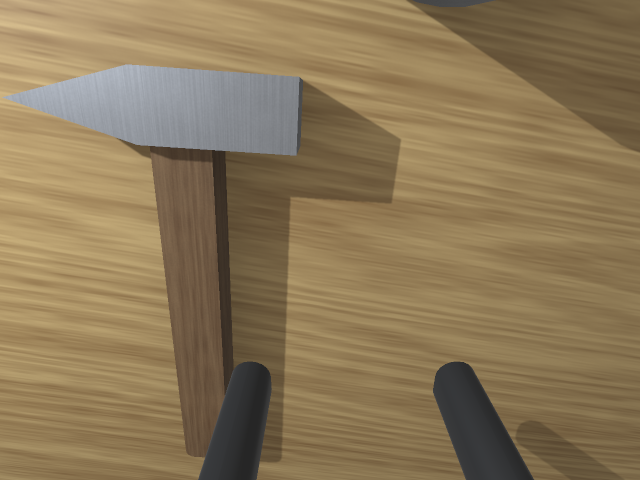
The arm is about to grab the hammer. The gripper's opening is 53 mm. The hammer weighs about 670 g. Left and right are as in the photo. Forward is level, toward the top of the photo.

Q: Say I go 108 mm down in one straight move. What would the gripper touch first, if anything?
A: The table
